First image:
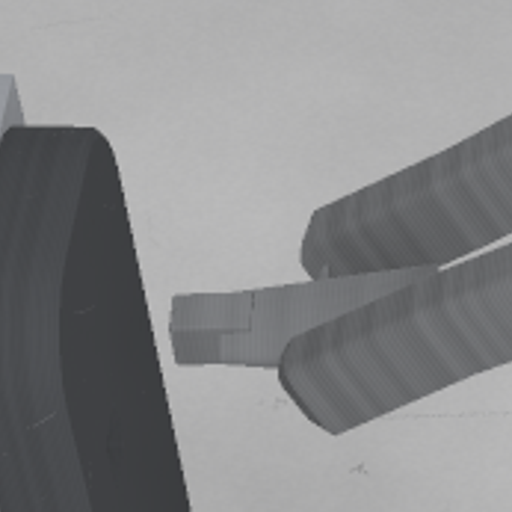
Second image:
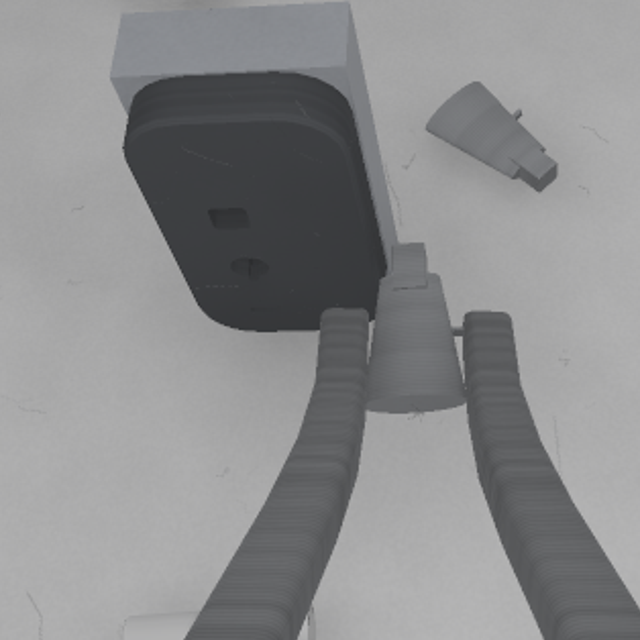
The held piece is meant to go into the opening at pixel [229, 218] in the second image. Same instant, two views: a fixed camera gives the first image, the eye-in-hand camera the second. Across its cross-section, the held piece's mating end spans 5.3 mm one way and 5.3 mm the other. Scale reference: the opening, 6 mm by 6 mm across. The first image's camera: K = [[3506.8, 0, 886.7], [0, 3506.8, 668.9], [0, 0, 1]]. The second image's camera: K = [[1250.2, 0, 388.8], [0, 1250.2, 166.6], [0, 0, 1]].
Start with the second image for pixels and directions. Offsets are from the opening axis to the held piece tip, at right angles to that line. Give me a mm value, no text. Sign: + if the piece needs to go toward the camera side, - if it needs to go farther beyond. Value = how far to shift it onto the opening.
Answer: 6
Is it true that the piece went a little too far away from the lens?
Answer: Yes
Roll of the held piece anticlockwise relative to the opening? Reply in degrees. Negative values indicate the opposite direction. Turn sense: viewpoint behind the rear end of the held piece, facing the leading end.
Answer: 0
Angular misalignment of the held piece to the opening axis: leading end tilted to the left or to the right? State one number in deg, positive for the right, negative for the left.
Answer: -3
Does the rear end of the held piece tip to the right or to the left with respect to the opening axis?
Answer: right
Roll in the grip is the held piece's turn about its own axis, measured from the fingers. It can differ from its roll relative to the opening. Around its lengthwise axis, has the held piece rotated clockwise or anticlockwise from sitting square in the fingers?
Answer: anticlockwise
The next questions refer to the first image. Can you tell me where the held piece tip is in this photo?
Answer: (174, 329)
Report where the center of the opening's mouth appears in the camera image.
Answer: (115, 444)
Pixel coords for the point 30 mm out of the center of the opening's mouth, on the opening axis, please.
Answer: (440, 444)
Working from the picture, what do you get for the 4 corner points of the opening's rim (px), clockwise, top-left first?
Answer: (114, 398), (125, 443), (116, 490), (105, 444)
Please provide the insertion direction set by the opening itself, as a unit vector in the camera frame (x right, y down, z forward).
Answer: [-1.00, 0.00, 0.00]
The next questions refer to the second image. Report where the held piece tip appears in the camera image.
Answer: (409, 251)
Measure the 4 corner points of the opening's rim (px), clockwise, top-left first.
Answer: (206, 209), (244, 207), (252, 228), (215, 229)
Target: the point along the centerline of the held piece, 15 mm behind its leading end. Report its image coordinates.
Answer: (412, 336)
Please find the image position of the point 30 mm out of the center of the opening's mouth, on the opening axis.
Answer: (208, 400)
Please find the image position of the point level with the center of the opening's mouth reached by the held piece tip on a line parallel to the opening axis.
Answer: (409, 249)
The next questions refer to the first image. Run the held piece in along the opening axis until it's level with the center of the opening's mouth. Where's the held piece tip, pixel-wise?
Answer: (171, 329)
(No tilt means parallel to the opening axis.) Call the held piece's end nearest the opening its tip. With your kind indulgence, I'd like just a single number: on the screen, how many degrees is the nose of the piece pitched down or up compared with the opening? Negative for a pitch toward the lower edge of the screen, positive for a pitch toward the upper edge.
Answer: -2°
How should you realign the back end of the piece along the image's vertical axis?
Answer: Tilt it down
